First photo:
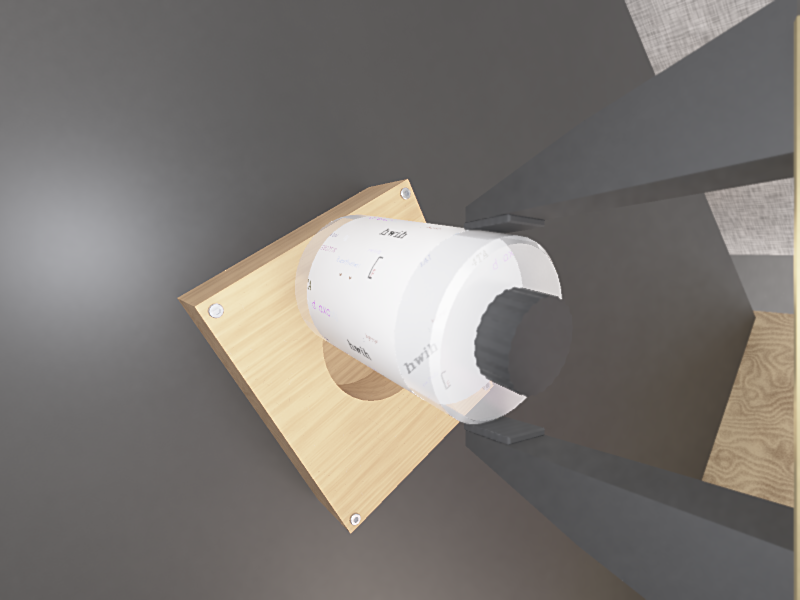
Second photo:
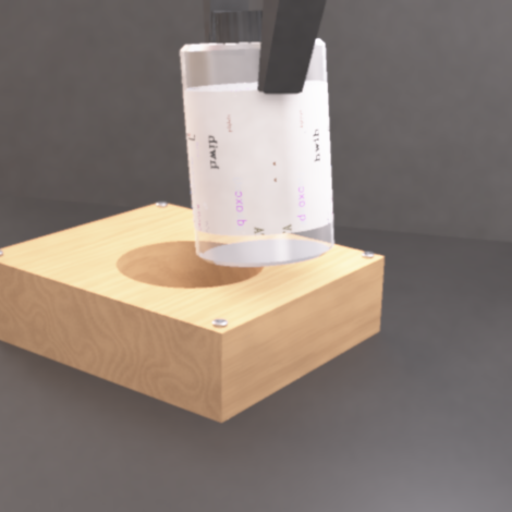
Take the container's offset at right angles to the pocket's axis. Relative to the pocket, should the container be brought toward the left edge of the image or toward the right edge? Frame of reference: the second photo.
It should be brought toward the left edge.

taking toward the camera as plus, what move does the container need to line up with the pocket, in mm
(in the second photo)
-19.7 mm

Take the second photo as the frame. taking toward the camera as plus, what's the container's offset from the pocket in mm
+19.7 mm

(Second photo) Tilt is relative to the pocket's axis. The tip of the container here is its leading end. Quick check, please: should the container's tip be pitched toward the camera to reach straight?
No

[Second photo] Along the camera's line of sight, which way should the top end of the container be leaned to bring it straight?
Toward the camera

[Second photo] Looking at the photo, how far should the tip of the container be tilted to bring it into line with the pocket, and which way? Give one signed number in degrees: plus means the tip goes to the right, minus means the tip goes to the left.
-4°

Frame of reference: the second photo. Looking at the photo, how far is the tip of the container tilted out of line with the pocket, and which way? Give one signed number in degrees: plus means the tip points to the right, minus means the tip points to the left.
4°
